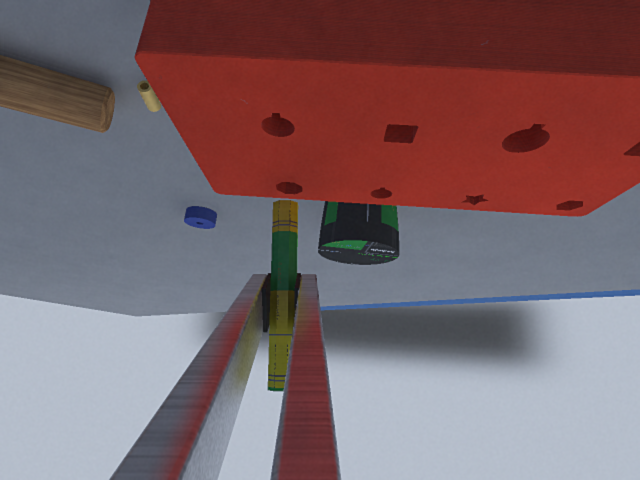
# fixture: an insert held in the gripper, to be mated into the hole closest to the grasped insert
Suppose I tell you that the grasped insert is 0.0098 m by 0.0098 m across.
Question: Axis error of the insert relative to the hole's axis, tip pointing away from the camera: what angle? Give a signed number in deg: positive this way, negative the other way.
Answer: -5

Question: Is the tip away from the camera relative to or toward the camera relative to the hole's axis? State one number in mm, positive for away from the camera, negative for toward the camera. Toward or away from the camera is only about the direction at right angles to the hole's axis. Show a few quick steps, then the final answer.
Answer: Tip at (285, 203), hole at (289, 188)
Gap along the axis ≈ 8.7 mm
Pushed straight in, it lands at (287, 184)
Its miss has a component of 3.6 px toward the camera
Scale that way ≈ 1.09 px/mm
Offset = 3.6 / 1.09 = 3.3 mm
So: -3.3

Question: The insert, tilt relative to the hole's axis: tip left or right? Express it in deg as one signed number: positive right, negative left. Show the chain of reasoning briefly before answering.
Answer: Tip at (285, 203)
50 mm back along its center line: (283, 332)
If it were straight, that would be at (271, 331)
The difference has a component of 11.7 px right
At about 2.76 px/mm, that's 11.7 / 2.76 = 4.2 mm
Its back end leans asin(4.2 / 50) = 5° that way, so its tip points left
So: -5
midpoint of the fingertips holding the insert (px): (285, 292)
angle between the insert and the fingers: 63°
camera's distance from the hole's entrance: 16.3 cm
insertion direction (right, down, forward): [0.07, -0.94, 0.32]
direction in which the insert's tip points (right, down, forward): [0.00, -0.97, 0.23]
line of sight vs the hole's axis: 64°
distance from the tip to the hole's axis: 3.4 mm
